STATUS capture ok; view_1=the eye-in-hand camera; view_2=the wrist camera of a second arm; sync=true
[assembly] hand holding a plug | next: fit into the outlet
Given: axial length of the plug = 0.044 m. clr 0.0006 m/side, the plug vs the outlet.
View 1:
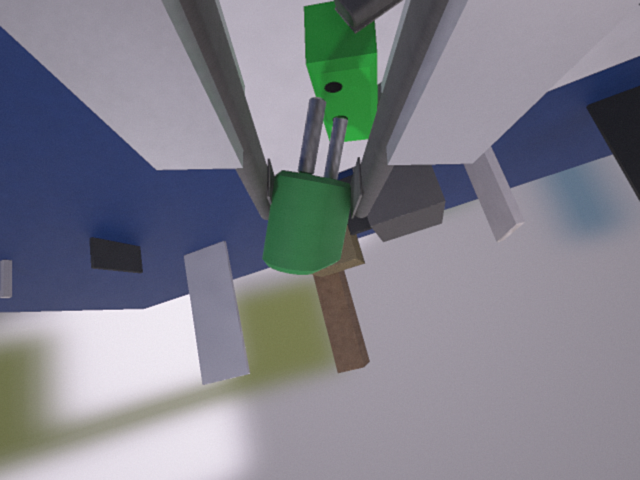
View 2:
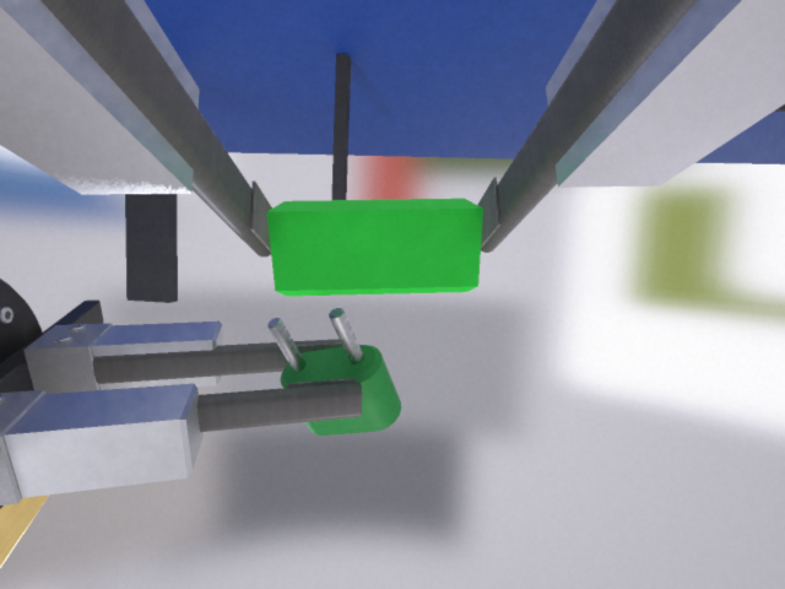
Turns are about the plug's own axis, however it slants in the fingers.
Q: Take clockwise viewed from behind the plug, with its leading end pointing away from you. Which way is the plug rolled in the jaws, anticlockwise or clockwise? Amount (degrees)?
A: anticlockwise, 23°
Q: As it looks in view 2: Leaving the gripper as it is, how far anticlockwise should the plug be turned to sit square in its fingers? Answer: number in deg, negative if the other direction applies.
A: 23
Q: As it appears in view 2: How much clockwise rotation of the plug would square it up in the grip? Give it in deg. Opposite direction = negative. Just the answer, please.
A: -23
